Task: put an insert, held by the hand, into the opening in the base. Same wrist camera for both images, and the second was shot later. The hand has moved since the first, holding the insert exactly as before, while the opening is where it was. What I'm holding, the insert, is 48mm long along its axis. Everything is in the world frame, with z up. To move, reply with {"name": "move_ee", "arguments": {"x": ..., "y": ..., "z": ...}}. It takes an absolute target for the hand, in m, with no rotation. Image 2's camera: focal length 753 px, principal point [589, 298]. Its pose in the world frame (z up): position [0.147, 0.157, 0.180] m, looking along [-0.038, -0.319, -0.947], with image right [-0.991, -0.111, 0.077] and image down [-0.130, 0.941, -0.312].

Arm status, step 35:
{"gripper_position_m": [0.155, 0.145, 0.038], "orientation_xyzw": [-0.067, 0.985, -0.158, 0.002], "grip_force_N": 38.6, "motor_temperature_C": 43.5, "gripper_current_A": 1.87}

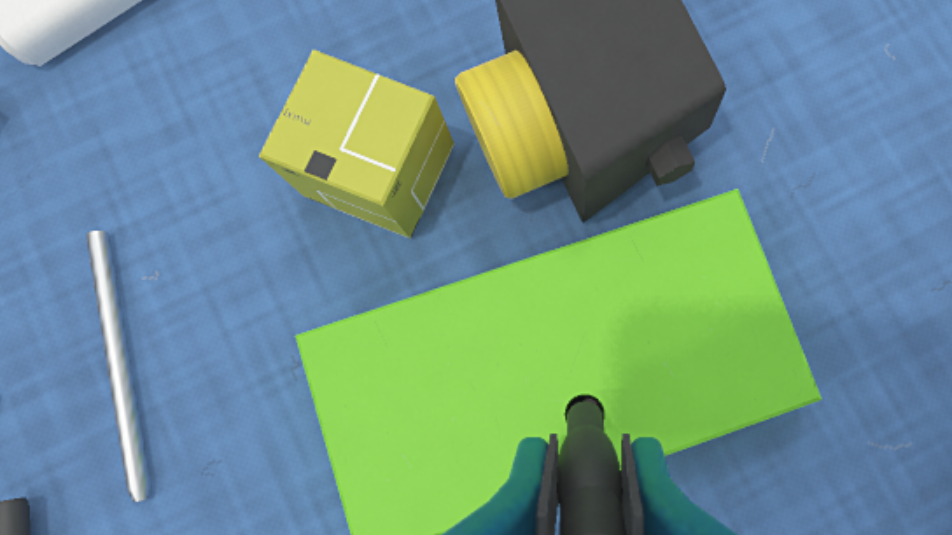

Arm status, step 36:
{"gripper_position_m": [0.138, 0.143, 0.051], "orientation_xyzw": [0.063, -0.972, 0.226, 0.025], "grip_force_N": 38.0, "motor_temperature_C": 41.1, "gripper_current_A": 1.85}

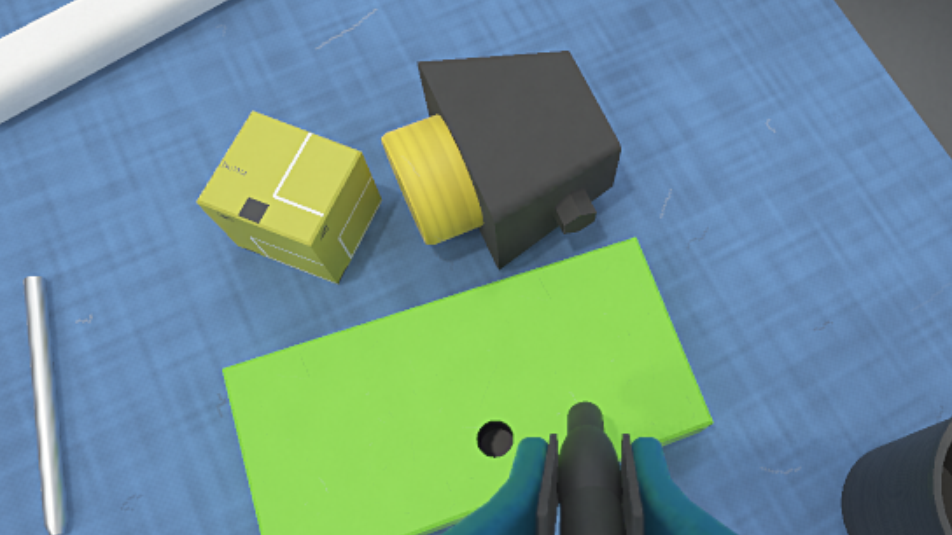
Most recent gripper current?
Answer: 1.85 A
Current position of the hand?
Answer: [0.138, 0.143, 0.051]
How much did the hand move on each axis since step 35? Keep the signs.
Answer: [-0.017, -0.002, 0.013]
